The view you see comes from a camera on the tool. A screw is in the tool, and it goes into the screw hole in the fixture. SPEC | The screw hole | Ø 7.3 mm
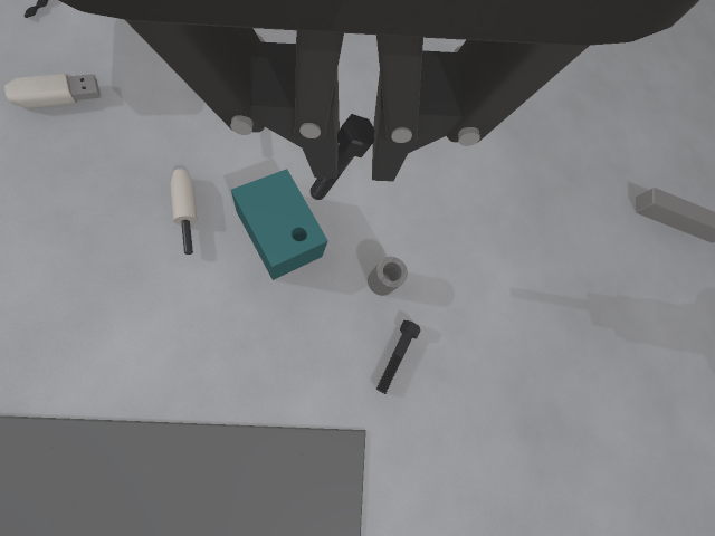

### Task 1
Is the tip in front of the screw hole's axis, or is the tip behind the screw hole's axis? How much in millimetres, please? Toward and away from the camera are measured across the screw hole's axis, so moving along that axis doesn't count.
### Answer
0.6 mm in front

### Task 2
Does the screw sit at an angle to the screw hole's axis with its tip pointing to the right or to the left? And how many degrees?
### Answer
12° left

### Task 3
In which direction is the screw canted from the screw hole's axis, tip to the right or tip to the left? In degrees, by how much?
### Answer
12° left

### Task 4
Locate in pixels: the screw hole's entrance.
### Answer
(299, 233)

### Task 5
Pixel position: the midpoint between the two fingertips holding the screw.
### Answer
(355, 152)

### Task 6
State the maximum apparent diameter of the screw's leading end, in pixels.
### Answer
16

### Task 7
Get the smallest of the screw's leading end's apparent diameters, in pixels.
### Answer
13

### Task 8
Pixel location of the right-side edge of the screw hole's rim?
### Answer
(307, 235)

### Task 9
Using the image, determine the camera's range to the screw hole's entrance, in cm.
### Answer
17.2 cm

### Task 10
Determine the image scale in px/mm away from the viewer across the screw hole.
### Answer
1.9

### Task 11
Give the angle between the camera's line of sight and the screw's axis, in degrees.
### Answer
33

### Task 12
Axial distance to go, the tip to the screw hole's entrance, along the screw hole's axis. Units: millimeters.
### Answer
43.2 mm

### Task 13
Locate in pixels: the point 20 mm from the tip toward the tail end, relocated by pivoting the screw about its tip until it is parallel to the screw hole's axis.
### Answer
(323, 162)

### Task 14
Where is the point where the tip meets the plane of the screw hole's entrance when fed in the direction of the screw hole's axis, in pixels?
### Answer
(307, 236)

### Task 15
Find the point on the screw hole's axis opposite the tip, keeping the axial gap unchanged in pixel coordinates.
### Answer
(306, 189)
